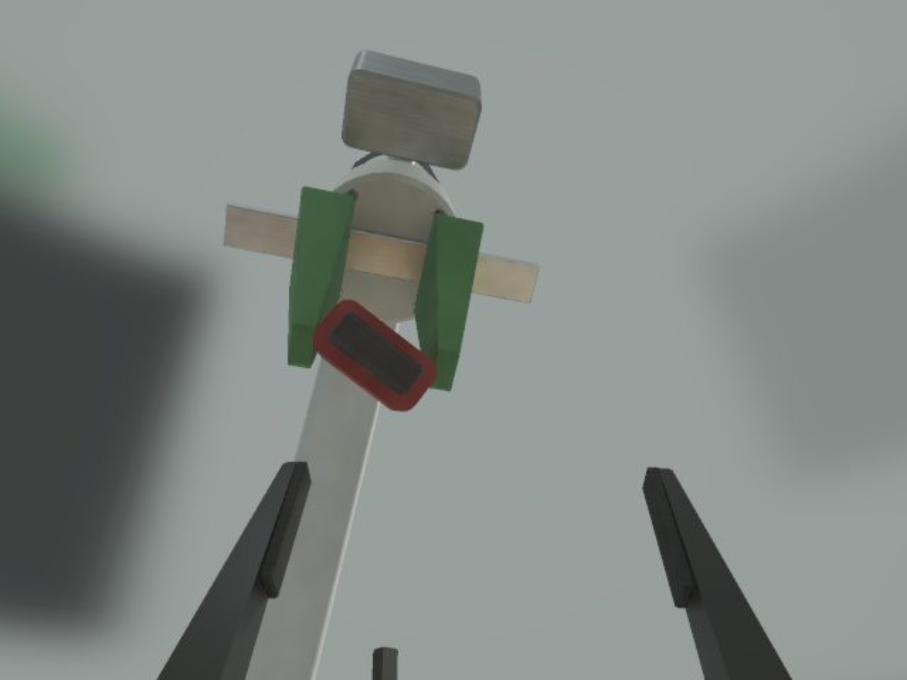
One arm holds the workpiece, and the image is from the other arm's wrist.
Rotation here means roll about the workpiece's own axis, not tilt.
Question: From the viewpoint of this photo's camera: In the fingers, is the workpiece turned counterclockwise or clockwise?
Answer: clockwise
